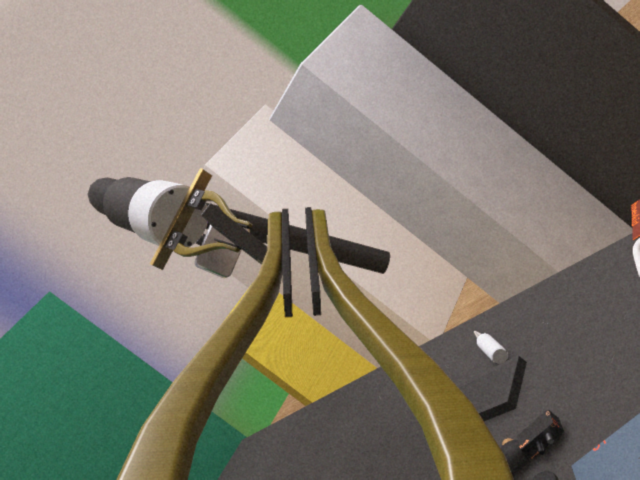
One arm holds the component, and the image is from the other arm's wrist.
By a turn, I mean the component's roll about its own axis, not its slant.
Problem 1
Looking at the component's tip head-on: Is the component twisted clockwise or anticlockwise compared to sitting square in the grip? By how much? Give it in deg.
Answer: 12° clockwise
